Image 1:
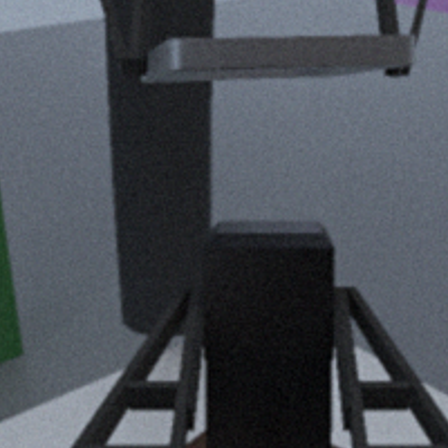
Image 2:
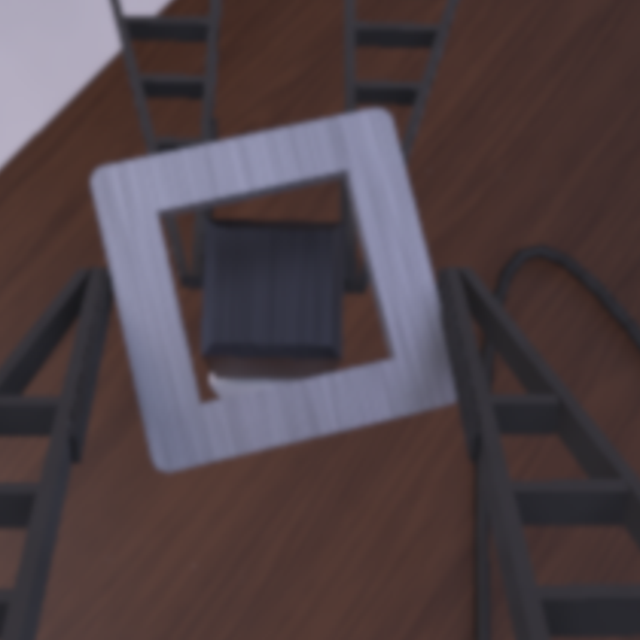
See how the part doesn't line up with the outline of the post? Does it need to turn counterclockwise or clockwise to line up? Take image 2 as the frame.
clockwise
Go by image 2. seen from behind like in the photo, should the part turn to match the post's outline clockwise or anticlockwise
clockwise
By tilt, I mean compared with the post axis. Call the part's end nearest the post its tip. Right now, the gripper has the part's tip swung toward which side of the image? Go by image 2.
Left
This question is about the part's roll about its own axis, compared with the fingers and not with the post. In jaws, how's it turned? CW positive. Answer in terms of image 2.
-13°
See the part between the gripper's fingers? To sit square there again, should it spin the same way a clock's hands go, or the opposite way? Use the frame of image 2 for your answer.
It should spin the same way as a clock's hands, by 13°.
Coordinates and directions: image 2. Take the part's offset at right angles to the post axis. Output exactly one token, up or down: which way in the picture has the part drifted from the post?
down
